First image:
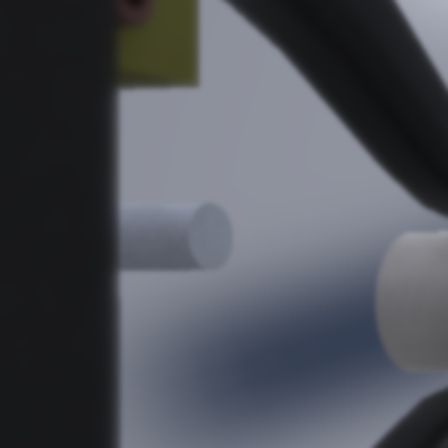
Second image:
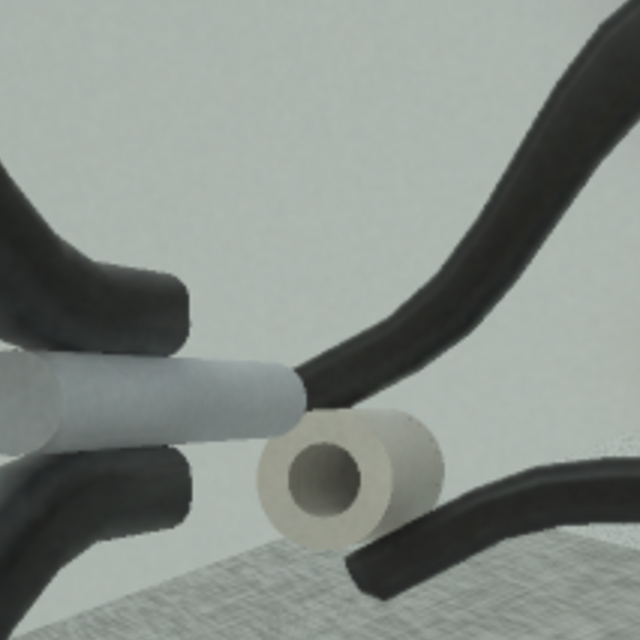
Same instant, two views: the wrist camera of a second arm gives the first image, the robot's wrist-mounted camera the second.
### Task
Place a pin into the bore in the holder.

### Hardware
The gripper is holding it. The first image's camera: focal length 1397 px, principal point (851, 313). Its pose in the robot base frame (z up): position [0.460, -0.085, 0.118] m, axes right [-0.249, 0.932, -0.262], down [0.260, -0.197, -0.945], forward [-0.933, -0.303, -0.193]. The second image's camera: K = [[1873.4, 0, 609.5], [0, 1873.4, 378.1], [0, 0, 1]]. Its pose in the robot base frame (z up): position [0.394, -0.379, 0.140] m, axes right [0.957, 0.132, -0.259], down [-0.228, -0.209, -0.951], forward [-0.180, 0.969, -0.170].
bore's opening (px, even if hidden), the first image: (413, 302)
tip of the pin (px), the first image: (211, 236)
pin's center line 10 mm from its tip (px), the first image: (136, 237)
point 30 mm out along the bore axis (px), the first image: (186, 302)
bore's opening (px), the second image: (324, 480)
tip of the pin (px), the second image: (269, 399)
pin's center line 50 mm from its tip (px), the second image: (50, 402)
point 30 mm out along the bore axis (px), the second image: (231, 494)
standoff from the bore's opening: 22.4 mm
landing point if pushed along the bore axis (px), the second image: (334, 399)
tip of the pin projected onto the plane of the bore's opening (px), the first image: (388, 234)
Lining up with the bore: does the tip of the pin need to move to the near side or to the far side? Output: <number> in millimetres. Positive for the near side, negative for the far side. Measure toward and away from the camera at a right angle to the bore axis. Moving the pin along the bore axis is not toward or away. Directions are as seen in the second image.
-2.0
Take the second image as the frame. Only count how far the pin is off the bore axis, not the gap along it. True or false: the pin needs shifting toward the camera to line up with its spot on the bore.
False
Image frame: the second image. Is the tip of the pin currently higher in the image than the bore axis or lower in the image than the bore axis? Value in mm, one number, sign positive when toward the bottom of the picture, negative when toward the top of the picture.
-9.0
